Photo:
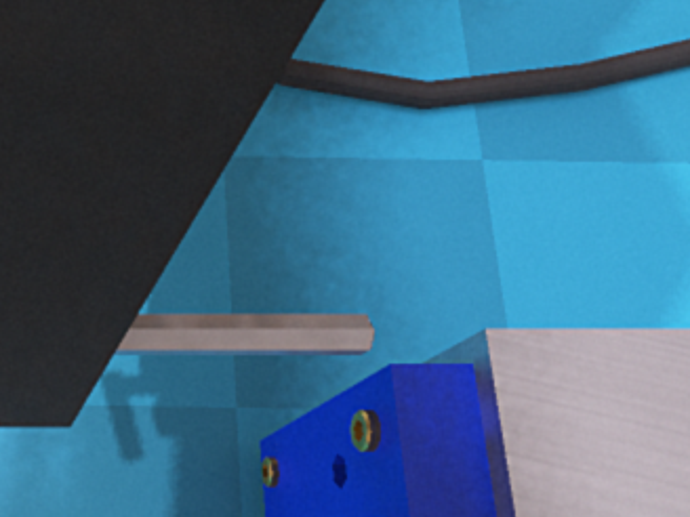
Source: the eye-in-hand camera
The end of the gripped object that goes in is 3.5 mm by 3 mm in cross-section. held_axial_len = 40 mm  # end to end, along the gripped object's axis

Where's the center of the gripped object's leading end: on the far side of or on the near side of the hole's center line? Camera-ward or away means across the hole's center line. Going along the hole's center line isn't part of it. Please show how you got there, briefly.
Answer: Tip at (366, 335), hole at (339, 471)
Gap along the axis ≈ 6.0 mm
Pushed straight in, it lands at (437, 335)
Its miss has a component of 97.9 px to the near side
Scale that way ≈ 4.89 px/mm
Offset = 97.9 / 4.89 = 20.0 mm
Final answer: near side
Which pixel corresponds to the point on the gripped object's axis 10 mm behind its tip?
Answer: (248, 335)
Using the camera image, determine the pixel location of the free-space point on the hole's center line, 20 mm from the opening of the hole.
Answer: (160, 471)
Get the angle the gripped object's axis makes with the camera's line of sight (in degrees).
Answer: 65°
